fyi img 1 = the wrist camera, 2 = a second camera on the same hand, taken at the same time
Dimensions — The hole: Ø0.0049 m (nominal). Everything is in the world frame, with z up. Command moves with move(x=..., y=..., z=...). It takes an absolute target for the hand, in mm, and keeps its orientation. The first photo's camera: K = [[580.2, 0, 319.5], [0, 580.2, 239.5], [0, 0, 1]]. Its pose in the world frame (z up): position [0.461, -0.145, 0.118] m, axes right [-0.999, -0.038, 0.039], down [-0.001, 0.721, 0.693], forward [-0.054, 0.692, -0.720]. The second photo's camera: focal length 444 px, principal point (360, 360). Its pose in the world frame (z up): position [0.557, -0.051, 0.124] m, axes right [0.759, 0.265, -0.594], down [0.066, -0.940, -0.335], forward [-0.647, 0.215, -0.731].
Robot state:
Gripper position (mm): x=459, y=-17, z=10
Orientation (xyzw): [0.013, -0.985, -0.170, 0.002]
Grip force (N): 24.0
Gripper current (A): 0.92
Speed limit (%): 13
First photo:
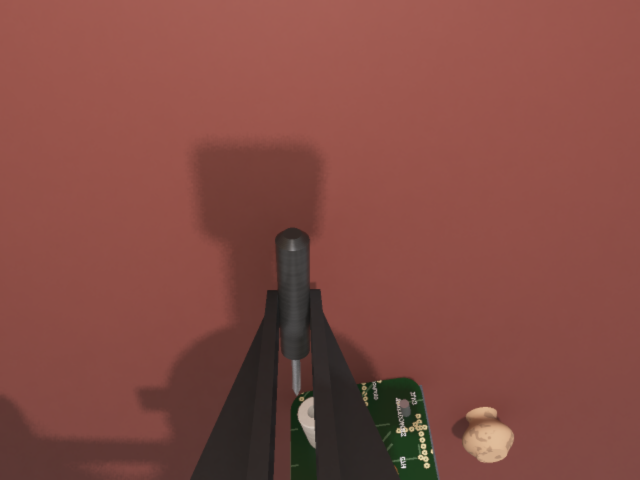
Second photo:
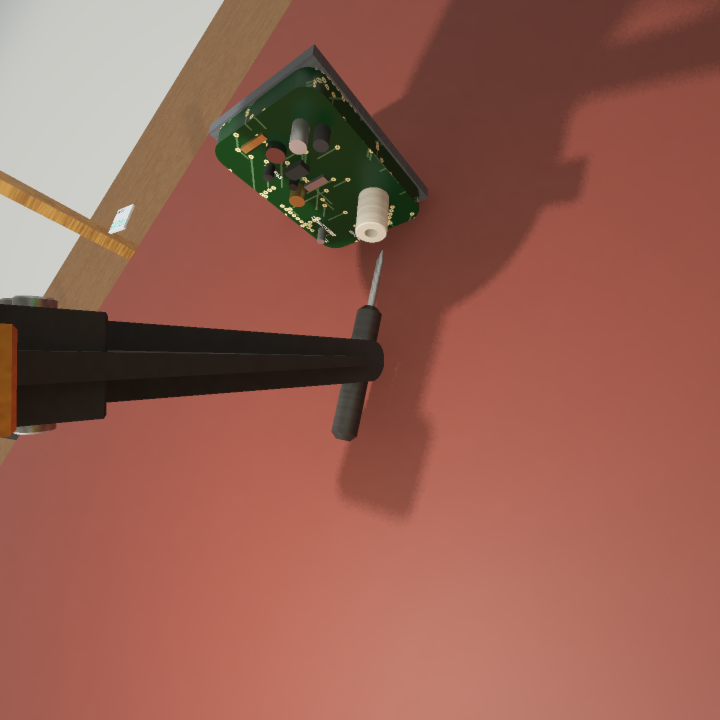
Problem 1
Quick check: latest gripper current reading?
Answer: 0.92 A

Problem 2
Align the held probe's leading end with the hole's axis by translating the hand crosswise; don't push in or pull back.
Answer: move(x=455, y=-18, z=12)
